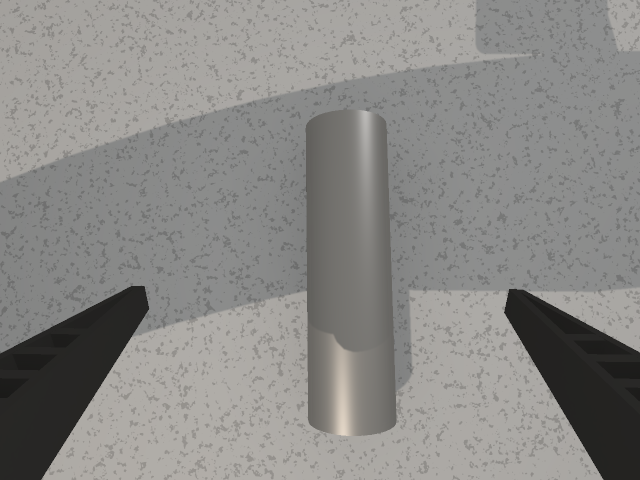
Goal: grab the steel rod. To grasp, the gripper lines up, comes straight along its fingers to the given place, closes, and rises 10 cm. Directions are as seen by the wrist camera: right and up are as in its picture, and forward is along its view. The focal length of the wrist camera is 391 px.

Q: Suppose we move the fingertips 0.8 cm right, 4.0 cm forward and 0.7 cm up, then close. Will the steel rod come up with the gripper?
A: Yes
